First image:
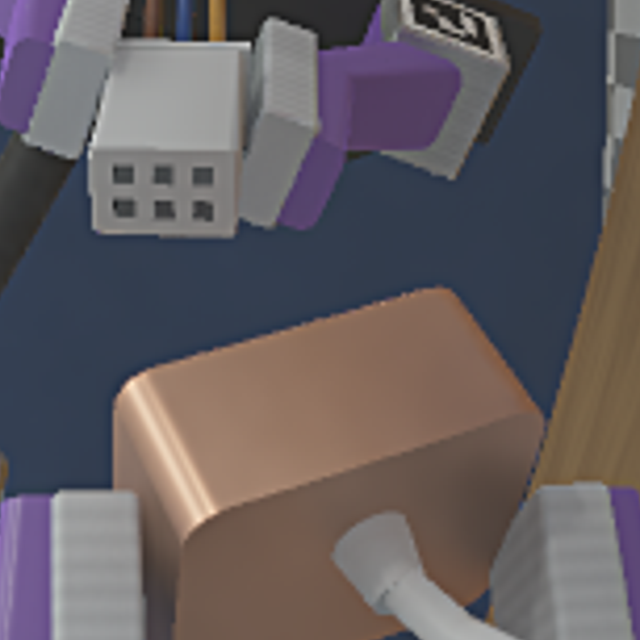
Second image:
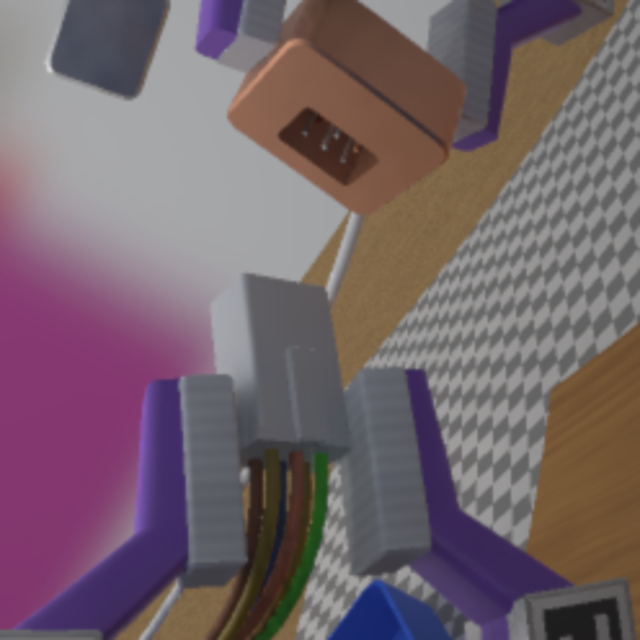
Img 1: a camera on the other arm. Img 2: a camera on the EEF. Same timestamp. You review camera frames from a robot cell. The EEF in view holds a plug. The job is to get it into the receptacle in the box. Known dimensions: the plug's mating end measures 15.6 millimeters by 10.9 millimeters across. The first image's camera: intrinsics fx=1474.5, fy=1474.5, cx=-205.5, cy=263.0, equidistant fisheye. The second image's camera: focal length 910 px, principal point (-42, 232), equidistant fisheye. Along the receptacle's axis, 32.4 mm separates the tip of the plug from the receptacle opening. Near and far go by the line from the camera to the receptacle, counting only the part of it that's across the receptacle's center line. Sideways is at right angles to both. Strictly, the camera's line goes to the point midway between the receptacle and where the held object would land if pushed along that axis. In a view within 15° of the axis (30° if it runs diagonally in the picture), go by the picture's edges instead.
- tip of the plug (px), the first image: (163, 192)
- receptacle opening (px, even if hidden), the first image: (292, 405)
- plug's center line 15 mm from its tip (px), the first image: (174, 126)
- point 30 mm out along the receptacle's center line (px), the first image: (167, 201)
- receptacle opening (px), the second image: (327, 147)
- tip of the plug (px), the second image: (268, 295)
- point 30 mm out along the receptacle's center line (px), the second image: (268, 283)
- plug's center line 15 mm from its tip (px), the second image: (280, 386)
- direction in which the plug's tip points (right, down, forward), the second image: [0.04, -0.84, 0.54]
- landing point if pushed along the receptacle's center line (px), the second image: (333, 147)
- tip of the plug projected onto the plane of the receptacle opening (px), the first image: (296, 411)
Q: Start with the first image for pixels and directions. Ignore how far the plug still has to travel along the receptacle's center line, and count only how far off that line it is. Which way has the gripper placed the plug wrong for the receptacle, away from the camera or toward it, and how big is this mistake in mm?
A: Away from the camera, 1.1 mm.
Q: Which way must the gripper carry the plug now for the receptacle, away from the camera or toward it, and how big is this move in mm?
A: Toward the camera, 1.1 mm.
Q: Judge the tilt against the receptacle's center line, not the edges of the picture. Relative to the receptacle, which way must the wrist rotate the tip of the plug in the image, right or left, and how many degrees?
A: Right, 20 degrees
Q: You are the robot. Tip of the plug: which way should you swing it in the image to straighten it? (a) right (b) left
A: a
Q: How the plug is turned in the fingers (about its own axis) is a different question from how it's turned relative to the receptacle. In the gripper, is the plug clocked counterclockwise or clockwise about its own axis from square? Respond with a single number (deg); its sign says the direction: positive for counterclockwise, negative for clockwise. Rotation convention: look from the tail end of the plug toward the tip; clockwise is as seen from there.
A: -20
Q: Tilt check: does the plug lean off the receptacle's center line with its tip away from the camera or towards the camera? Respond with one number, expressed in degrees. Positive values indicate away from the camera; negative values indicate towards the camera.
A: -22
